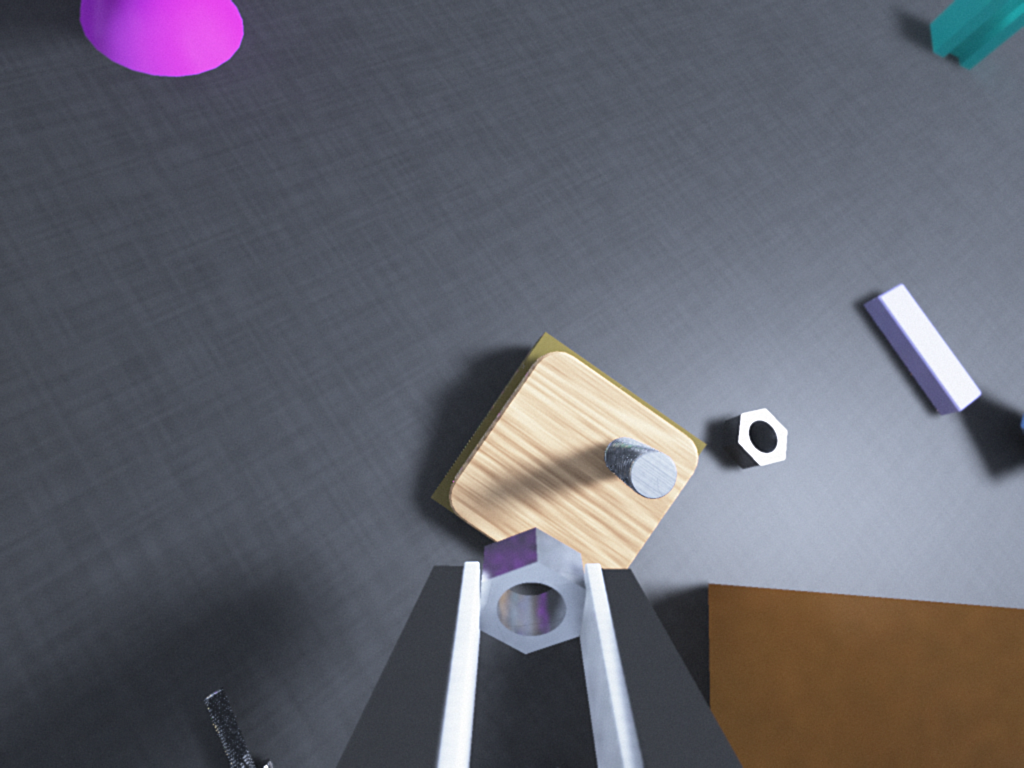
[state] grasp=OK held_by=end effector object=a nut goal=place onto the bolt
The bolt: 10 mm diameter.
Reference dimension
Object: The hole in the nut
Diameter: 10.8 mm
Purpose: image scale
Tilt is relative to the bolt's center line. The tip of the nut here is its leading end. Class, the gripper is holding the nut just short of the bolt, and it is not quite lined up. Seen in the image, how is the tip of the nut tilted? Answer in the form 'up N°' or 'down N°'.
up 20°

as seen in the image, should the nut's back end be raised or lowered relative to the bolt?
it should be raised.

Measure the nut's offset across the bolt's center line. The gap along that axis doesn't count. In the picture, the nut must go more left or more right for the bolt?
More right

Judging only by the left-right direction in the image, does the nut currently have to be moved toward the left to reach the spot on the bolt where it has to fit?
No

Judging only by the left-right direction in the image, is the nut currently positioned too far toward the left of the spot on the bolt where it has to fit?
Yes

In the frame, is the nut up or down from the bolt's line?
It's down from the line in the frame.

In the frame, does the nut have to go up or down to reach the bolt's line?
It has to go up in the frame.
